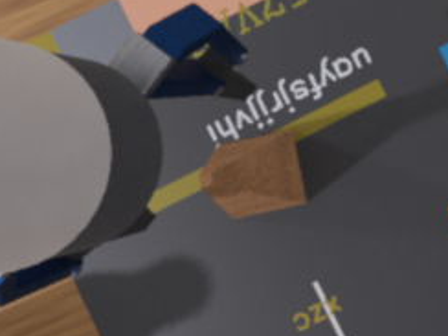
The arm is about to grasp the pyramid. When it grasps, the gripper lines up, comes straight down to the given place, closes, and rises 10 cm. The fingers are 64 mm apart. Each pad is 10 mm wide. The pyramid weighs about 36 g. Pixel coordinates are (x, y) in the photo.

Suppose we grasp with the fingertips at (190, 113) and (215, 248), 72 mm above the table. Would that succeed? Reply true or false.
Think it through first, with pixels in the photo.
Way in: clear.
The fingers overlap it by 19 mm from their tips.
Width at the pads: 13 mm
Once gripped, the pads press on it about 10° from head-on.
Weight: about 36 g
Center of mass: (248, 175), 5 mm horizontally from the middle of where it's gripped
The pads can hold that.
Answer: true
